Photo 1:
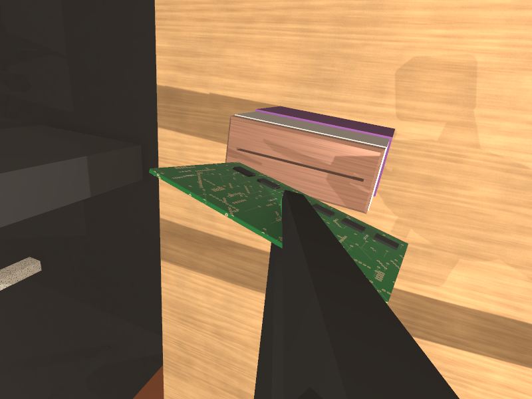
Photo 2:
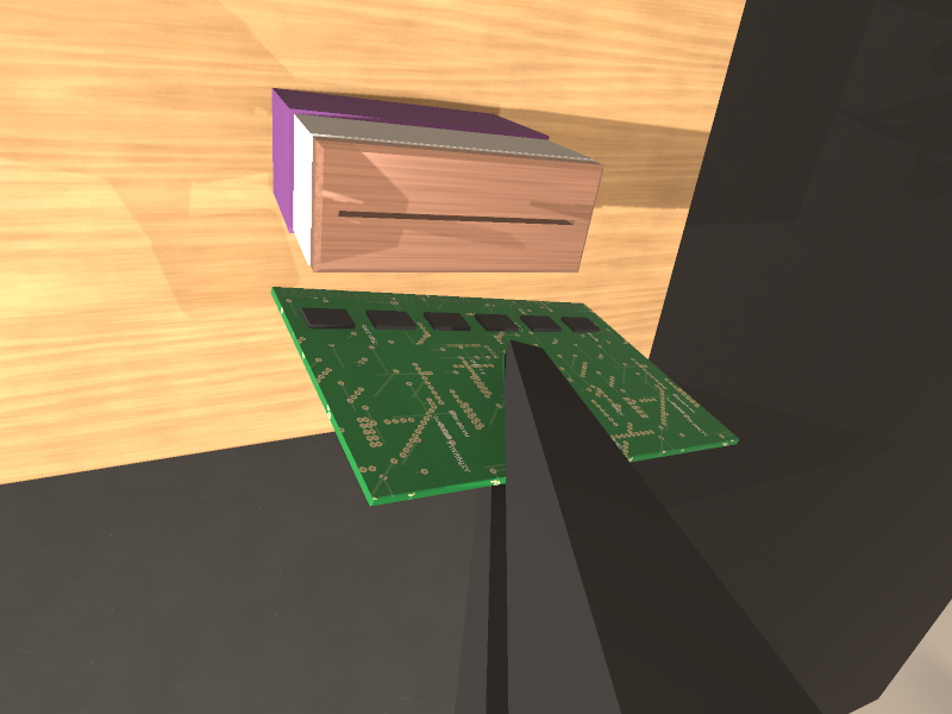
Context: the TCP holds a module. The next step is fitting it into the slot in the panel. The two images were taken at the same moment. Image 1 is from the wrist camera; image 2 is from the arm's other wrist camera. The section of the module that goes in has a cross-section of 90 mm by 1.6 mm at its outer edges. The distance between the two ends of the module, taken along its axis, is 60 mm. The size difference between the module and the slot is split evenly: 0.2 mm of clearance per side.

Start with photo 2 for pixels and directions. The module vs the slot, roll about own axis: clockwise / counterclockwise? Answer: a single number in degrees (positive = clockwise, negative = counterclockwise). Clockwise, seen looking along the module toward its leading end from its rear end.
+8
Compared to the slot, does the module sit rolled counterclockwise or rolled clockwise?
clockwise
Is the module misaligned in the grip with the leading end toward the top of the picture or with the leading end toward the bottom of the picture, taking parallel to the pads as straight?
up
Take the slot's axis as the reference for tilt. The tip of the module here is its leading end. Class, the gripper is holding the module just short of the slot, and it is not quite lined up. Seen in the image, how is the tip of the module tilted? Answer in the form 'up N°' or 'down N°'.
up 8°
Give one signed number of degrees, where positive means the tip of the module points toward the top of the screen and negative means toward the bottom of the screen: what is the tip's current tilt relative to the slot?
8
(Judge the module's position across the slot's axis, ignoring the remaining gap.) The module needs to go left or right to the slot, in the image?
Right
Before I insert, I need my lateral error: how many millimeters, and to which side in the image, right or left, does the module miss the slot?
28.7 mm, left
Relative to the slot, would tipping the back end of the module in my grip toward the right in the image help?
No
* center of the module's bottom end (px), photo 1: (313, 199)
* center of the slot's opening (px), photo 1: (296, 163)
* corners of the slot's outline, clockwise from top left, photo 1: (238, 147), (360, 178), (360, 181), (238, 150)
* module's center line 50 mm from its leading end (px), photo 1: (263, 220)
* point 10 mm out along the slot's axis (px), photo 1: (291, 166)
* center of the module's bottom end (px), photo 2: (453, 298)
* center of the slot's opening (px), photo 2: (466, 218)
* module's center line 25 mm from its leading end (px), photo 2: (502, 355)
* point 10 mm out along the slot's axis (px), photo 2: (477, 227)
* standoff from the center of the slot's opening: 63.8 mm
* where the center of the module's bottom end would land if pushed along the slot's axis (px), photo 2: (387, 221)
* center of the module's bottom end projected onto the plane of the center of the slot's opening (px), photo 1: (338, 170)
